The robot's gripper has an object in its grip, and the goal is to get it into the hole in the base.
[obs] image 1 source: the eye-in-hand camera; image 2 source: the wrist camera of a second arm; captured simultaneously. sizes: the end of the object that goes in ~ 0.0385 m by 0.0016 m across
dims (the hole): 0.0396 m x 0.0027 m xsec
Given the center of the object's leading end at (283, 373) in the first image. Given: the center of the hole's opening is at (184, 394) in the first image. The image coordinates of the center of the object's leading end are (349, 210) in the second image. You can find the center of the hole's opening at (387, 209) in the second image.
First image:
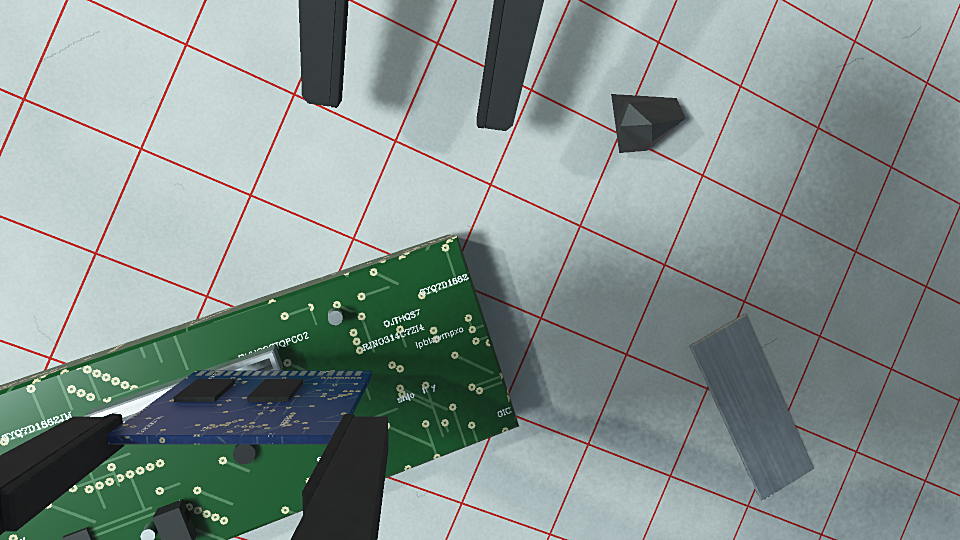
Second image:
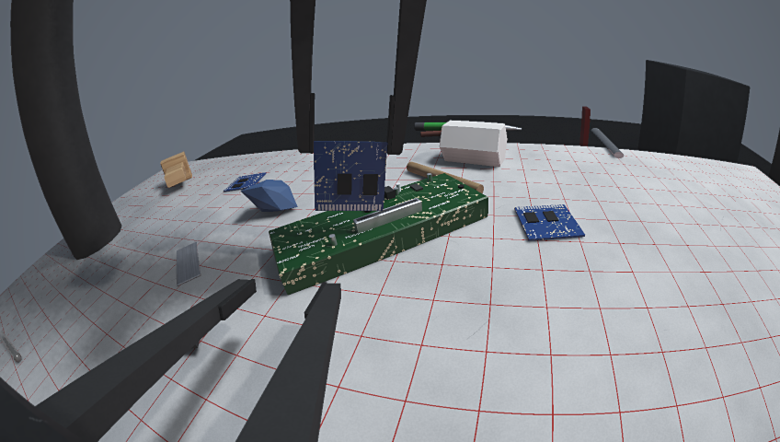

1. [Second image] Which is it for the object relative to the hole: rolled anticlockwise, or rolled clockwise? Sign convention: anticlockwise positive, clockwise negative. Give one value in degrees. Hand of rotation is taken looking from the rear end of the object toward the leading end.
-18

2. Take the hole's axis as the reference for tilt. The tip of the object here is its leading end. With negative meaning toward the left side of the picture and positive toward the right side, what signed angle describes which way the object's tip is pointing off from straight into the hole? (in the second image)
-12°

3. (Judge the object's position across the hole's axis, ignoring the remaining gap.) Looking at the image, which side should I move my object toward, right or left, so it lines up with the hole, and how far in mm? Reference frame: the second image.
Right, 22.0 mm

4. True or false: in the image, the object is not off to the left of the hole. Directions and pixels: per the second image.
False

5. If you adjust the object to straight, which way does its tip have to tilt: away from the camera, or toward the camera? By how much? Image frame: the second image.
Away from the camera, 4 degrees

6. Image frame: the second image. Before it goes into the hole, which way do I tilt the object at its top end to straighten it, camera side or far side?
Camera side

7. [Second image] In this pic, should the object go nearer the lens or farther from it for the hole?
Farther

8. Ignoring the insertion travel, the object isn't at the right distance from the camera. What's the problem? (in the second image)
It's too close to the camera.

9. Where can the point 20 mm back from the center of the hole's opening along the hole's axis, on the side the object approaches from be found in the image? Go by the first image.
(165, 418)

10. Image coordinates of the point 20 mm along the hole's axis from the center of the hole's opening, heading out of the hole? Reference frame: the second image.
(383, 178)

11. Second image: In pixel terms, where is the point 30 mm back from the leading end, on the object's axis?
(350, 158)

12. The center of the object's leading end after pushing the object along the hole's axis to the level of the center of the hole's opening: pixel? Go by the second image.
(351, 220)

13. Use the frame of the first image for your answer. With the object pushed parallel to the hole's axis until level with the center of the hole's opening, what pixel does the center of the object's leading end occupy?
(285, 367)

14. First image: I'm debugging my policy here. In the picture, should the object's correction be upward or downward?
Downward

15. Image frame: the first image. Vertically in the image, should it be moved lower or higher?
Lower
